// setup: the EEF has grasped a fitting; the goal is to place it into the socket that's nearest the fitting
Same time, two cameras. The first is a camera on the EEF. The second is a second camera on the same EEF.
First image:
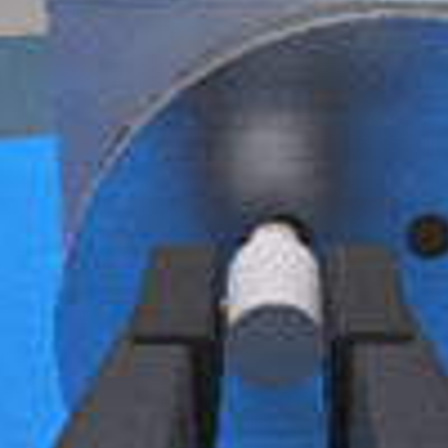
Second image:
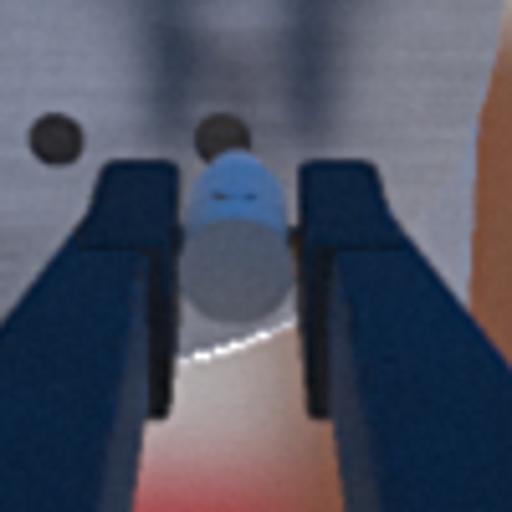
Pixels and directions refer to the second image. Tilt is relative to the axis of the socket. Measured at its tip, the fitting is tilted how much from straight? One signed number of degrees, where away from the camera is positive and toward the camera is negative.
+2°

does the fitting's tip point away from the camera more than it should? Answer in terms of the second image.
yes

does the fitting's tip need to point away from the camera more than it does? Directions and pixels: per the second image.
no

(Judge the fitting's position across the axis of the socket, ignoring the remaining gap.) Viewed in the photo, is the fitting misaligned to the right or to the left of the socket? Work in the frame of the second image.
Right

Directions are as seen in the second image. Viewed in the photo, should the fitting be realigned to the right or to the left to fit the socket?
Left

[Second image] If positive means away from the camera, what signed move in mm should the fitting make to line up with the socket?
-2.0 mm
